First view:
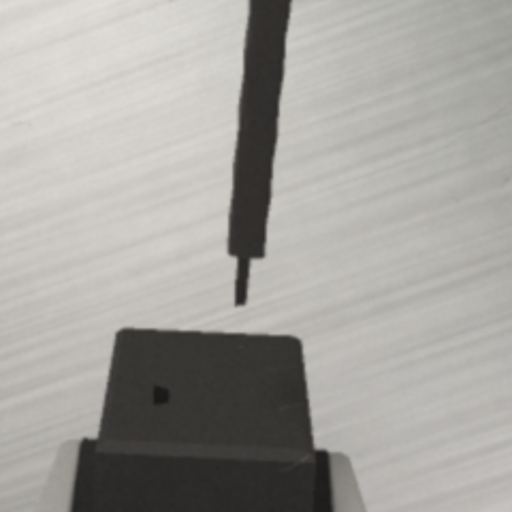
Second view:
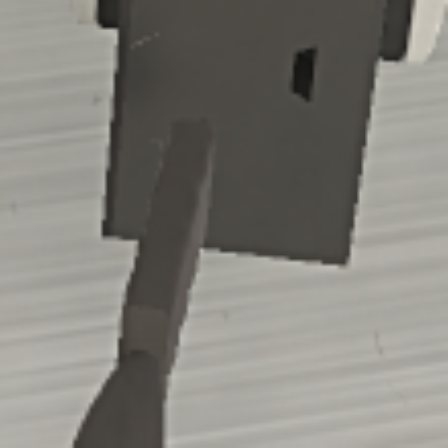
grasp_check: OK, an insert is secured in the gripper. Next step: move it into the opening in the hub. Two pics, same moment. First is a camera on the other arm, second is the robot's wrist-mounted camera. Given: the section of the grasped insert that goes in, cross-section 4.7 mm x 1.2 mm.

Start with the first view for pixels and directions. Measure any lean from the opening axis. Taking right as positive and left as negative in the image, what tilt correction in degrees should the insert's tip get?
2°
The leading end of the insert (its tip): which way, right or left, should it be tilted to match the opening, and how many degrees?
Right, 2°
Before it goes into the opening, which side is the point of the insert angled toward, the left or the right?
It's angled toward the left.
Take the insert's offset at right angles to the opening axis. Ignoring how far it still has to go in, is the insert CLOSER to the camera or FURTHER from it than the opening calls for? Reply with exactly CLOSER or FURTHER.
FURTHER
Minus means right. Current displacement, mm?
-7.9 mm
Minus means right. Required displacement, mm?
7.9 mm
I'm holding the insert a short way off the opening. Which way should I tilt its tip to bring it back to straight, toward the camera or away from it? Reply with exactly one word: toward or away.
toward
